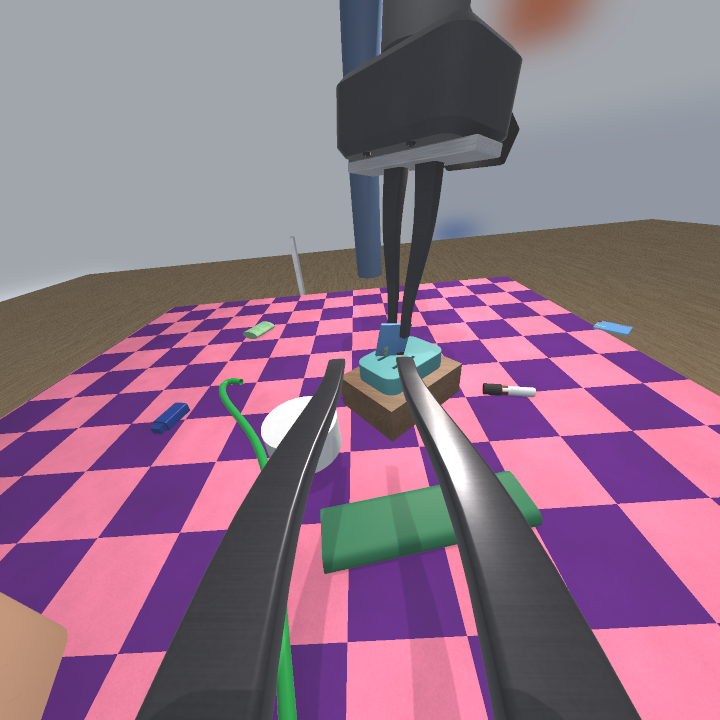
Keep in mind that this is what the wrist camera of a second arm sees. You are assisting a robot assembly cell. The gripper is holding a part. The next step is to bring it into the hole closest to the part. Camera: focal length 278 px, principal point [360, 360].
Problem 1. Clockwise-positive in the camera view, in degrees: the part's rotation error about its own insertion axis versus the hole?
29.8°
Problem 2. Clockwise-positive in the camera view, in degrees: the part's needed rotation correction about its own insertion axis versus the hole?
-29.8°
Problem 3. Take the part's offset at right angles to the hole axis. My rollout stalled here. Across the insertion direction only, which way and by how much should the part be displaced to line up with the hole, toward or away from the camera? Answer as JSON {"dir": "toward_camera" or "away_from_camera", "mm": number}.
{"dir": "away_from_camera", "mm": 3.3}
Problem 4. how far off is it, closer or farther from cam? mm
closer, 3.3 mm
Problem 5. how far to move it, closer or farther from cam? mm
farther, 3.3 mm
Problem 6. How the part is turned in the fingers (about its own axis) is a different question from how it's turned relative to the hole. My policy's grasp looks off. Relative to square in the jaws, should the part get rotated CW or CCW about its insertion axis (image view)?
CCW
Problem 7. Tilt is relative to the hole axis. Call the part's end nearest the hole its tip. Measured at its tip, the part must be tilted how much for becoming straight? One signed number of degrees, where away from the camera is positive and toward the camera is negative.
-12.7°
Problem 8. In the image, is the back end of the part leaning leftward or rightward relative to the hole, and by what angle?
Rightward, 11.2°
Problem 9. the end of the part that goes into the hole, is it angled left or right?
left
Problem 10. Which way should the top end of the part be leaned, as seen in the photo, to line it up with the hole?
Left
